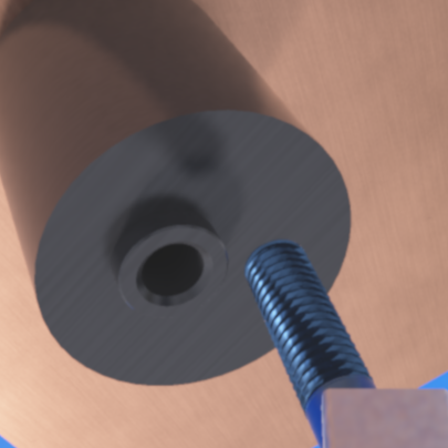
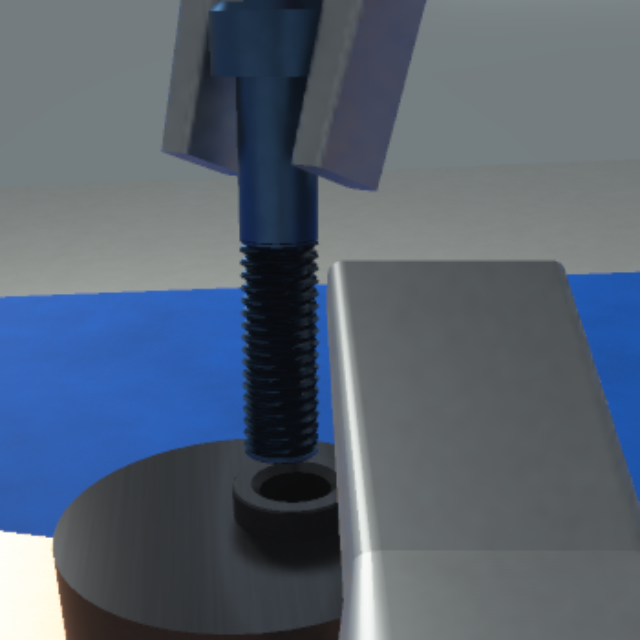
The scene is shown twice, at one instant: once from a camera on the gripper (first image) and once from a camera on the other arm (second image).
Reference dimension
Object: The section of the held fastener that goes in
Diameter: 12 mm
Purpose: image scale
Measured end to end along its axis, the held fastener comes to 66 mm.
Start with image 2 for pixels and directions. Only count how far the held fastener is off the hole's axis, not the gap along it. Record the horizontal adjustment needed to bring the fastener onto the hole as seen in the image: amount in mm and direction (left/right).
2.0 mm right
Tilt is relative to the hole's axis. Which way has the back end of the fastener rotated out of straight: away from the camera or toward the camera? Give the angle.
Away from the camera, 5.0°
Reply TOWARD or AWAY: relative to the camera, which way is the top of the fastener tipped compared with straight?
AWAY
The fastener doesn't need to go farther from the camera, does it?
Yes, it does.
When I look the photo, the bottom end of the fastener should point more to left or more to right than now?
right
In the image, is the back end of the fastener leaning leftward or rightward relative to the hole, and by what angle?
Rightward, 1.9°
